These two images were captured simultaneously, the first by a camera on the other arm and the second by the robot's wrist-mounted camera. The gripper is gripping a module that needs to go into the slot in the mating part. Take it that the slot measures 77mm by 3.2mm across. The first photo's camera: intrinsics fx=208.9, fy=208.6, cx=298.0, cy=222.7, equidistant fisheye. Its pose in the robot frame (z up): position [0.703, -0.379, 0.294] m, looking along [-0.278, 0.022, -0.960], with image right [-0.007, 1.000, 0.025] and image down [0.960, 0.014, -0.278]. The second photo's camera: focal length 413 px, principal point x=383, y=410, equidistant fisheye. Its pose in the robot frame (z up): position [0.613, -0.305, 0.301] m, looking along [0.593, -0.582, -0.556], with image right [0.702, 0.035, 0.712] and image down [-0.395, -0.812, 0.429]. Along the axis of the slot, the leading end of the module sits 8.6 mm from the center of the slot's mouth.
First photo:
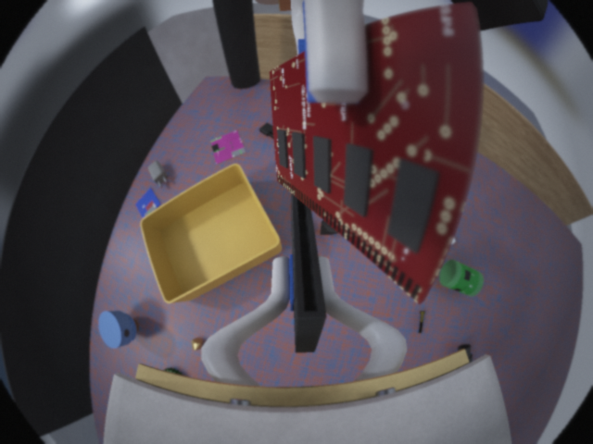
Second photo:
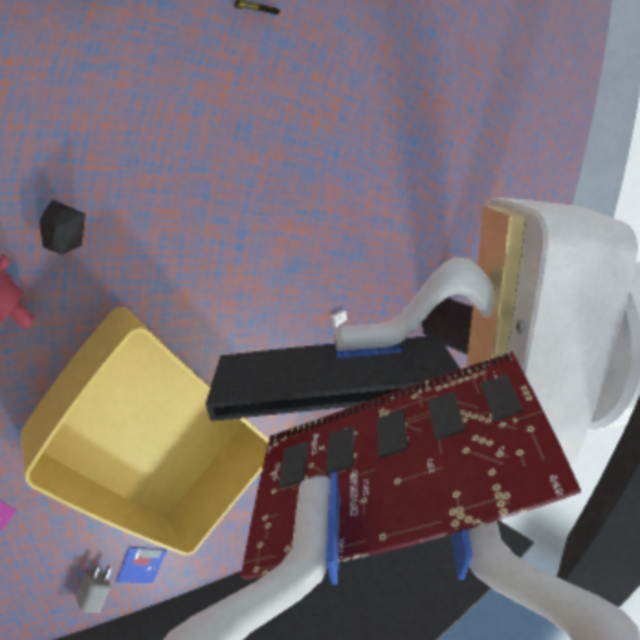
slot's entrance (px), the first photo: x=302, y=215
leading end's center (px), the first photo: x=322, y=217
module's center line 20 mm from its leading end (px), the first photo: x=322, y=151
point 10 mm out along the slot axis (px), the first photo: x=303, y=192
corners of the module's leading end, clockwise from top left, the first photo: x=278, y=182, x=281, y=182, x=418, y=296, x=413, y=300
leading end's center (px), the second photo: x=384, y=397
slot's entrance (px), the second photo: x=338, y=399
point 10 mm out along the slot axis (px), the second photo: x=341, y=418
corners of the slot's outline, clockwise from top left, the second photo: x=212, y=407, x=459, y=383, x=458, y=391, x=215, y=416
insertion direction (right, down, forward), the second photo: [-0.18, -0.58, 0.80]
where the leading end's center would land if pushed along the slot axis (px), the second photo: x=379, y=381
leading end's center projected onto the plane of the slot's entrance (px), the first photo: x=320, y=238
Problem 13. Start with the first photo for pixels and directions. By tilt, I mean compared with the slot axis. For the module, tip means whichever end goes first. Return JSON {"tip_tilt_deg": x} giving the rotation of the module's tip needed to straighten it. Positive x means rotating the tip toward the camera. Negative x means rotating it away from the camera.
{"tip_tilt_deg": -7.4}
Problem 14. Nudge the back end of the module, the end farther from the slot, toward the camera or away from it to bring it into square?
Toward the camera
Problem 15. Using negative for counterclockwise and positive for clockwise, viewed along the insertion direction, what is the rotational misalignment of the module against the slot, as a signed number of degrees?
-22.9°
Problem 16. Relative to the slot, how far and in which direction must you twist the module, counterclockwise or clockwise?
Twist it 22.9° clockwise.
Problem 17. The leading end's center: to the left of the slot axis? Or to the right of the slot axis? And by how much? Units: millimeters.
6.6 mm right
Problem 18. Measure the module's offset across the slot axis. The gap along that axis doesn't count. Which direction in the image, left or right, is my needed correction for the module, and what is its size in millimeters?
Left, 6.6 mm
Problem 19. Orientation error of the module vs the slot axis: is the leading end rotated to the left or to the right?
right
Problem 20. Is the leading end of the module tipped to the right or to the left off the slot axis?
right
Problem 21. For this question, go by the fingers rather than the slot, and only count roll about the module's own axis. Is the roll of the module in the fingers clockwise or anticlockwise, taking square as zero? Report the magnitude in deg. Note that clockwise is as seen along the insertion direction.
22.9° anticlockwise
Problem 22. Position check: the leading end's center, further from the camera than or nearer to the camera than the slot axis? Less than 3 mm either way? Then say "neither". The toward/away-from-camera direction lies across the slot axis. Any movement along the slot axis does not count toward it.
nearer
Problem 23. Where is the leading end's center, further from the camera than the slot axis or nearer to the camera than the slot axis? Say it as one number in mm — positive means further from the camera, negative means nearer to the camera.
-11.7
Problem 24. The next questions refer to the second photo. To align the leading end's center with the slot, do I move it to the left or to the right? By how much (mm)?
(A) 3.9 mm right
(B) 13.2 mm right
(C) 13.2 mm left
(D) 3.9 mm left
C
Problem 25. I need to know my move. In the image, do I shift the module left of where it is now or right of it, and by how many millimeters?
Left of it, 13.2 mm
